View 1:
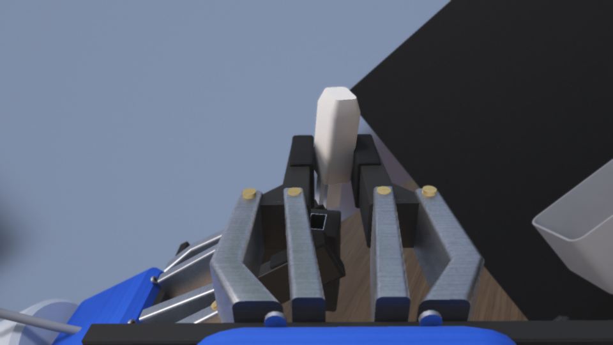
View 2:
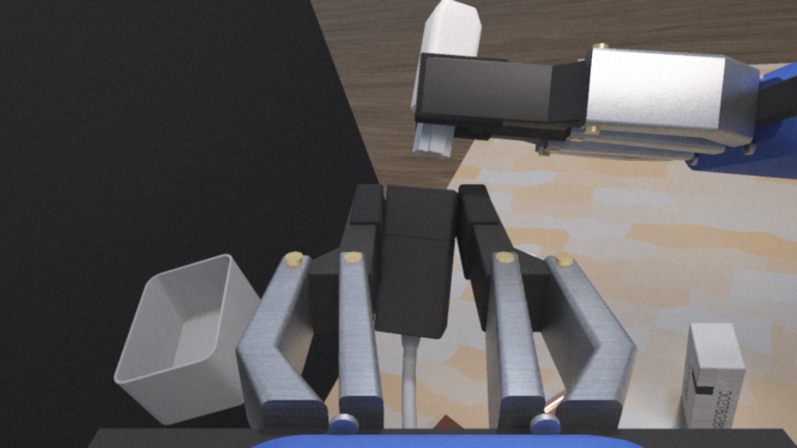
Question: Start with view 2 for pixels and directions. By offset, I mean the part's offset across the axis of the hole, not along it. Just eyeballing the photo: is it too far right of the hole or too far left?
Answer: It's too far right.
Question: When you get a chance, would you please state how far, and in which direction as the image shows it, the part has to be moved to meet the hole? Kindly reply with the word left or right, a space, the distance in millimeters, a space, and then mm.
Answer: left 0.9 mm
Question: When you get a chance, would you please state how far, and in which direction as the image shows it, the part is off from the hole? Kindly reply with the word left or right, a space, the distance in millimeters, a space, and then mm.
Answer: right 0.9 mm
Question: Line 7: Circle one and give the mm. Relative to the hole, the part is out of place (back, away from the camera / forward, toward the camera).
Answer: Back, away from the camera, 5.2 mm
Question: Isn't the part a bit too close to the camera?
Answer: No
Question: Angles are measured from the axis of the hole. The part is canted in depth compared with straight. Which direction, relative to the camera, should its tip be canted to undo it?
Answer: Away from the camera
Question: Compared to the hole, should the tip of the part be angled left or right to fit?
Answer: Right.
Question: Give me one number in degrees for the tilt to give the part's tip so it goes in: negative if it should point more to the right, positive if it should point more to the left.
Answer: -4°
